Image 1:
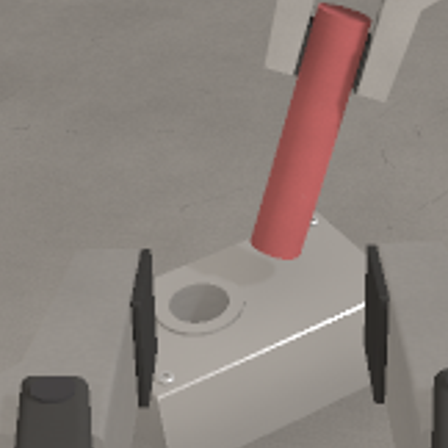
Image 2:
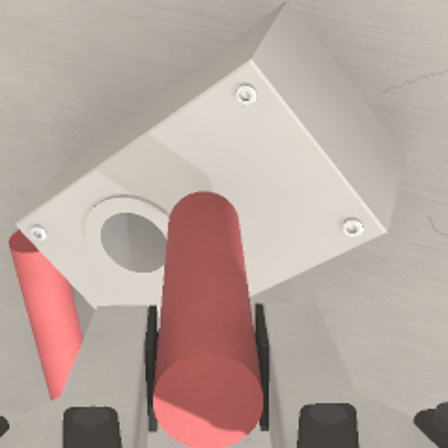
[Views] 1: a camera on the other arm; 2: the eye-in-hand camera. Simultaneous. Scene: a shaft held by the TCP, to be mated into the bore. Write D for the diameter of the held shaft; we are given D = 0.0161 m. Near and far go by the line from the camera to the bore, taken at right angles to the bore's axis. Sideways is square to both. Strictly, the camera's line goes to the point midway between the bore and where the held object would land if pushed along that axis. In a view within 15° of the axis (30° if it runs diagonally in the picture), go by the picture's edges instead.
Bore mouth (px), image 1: [198, 302]
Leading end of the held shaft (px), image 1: [275, 246]
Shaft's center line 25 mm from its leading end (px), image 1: [297, 174]
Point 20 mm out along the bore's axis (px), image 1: [191, 251]
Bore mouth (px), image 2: [134, 243]
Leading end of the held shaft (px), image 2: [203, 225]
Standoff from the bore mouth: 10.1 mm
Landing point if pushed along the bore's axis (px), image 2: [216, 201]
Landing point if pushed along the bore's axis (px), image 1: [277, 272]
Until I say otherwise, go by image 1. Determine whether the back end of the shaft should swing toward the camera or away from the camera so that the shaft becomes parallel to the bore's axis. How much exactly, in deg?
Toward, 10.8 degrees
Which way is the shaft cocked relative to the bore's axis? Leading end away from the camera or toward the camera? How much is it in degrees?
Toward, 10.8 degrees
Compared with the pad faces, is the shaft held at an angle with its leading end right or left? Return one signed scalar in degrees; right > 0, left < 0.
0.0
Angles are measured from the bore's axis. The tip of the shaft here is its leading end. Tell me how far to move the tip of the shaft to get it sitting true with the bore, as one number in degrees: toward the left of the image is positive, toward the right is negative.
-20.8°
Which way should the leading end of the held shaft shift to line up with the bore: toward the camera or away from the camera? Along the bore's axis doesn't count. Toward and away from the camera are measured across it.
Toward
